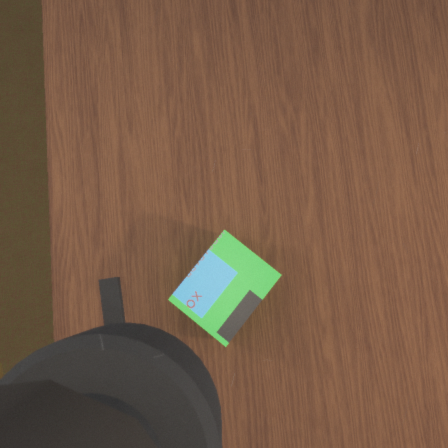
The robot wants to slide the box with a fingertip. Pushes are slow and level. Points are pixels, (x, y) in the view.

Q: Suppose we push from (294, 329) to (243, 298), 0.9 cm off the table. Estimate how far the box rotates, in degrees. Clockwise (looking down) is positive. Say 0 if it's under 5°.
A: 0
